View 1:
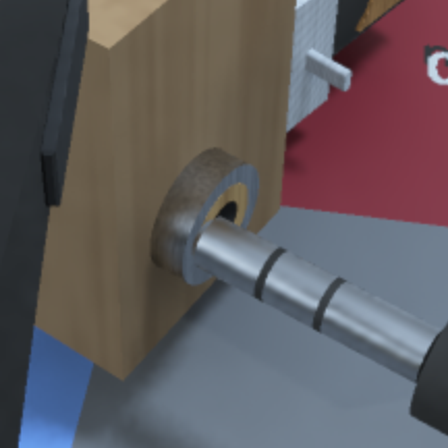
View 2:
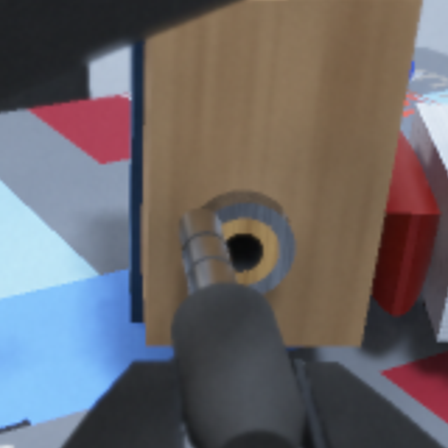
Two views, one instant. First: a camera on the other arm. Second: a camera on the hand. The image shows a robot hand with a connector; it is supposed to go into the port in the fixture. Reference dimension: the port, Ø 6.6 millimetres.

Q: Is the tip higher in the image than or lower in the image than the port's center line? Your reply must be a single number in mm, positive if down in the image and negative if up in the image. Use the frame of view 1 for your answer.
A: 2.5

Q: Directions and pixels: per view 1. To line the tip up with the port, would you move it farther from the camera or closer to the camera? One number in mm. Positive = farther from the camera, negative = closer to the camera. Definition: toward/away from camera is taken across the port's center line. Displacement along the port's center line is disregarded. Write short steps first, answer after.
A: View 1: tip at (202, 238), port at (221, 225)
View 2: tip at (198, 225), port at (242, 252)
Let g be the gap along the axis, d the offset away from view 1's camera, and s the offset downward in view 1
s ≈ 2.5 mm
In view 1 it looks -1.2 mm out along the axis: 0.93 g + 0.37 d = -1.2
In view 2 it looks -5.6 mm out along the axis: 0.45 g + 0.84 d + 0.3 s = -5.6
Solving: g = 2.2 mm, d = -8.7 mm
Final answer: 8.7

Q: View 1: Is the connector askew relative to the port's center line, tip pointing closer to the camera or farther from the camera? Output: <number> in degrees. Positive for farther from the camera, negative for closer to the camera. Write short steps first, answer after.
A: If it were straight, the connector would be seen about 68° from end-on
It's seen about 69° from end-on
Its tail end leans 69 - 68 = 1° farther from the camera, so its tip points closer to the camera
Final answer: -1
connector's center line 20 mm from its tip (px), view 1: (355, 318)
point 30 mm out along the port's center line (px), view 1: (441, 344)
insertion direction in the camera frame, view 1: [-0.82, -0.39, 0.42]
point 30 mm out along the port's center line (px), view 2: (268, 357)
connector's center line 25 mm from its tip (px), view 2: (218, 308)
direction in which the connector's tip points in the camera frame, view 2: [-0.02, -0.59, 0.81]
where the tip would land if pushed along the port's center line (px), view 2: (197, 219)
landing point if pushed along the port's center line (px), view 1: (187, 230)

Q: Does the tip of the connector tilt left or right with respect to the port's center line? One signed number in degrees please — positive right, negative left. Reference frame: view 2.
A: -1
